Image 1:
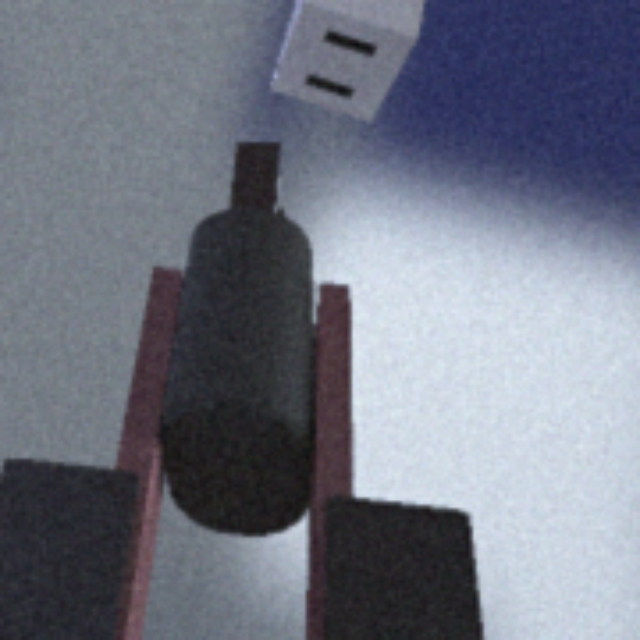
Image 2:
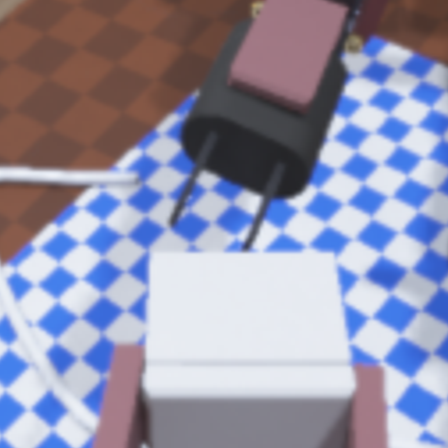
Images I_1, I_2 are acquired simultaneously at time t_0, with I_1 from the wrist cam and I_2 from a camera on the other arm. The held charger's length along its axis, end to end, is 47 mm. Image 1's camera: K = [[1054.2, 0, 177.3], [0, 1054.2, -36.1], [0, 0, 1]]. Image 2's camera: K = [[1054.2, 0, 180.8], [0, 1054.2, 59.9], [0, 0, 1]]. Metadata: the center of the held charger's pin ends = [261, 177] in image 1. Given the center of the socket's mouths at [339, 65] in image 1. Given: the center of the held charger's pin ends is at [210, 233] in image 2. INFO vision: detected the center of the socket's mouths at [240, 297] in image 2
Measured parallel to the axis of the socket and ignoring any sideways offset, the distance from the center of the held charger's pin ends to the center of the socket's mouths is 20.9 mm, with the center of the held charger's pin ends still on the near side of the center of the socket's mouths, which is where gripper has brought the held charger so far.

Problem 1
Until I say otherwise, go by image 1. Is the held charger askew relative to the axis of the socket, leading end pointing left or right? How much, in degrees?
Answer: left, 8 degrees

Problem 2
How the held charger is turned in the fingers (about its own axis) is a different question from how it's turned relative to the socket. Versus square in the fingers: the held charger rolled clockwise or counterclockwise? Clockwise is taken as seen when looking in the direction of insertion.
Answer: counterclockwise

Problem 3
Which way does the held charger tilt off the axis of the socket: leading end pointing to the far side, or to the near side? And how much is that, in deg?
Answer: far side, 19 degrees

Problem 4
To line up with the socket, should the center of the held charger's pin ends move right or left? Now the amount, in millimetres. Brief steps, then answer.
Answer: Leading end at [261, 177], socket at [339, 65]
Gap along the axis ≈ 20.9 mm
Pushed straight in, it lands at [293, 65]
Its miss has a component of 44.6 px left
Scale that way ≈ 6.4 px/mm
Offset = 44.6 / 6.4 = 7.0 mm
Final answer: right, 7.0 mm

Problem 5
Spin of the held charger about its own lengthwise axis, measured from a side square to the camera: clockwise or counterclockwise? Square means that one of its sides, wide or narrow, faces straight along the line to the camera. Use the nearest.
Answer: counterclockwise

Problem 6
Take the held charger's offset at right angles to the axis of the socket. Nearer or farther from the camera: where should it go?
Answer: nearer

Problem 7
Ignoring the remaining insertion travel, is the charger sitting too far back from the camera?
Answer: Yes.

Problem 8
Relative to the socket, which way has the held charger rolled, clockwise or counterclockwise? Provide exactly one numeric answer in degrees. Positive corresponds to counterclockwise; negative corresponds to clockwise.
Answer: +17

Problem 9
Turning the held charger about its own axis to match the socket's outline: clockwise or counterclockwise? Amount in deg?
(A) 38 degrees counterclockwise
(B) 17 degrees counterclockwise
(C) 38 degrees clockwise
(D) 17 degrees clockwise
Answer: D
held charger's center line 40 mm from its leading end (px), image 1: [240, 417]
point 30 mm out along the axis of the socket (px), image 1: [296, 236]
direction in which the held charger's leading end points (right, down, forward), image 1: [0.13, -0.52, 0.84]
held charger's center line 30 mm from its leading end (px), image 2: [262, 115]
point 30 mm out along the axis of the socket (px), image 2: [233, 166]
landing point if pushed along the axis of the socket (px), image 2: [212, 330]
